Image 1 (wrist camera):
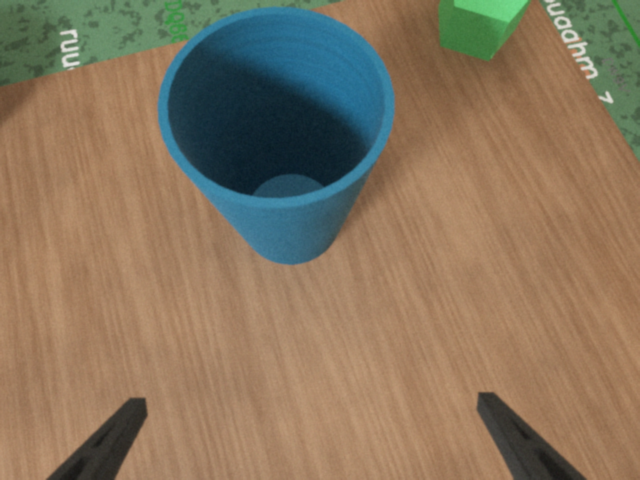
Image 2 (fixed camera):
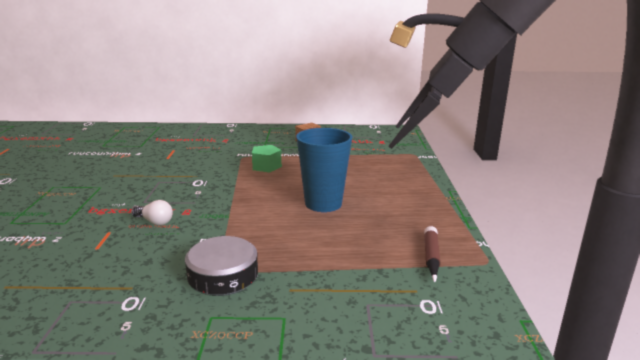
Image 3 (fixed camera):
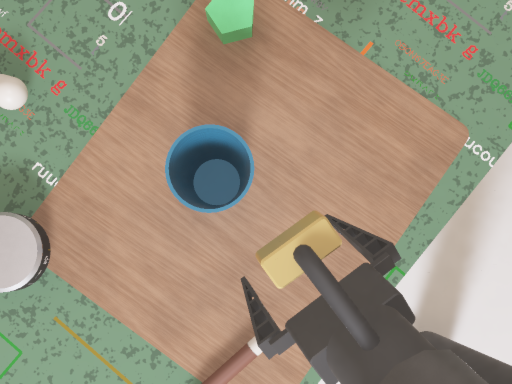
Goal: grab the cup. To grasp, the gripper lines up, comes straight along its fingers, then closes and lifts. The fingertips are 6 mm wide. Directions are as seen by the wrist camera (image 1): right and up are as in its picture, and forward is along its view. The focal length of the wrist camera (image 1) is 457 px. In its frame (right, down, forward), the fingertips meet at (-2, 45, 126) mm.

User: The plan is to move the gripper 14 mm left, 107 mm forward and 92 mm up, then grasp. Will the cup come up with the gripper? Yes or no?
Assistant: Yes
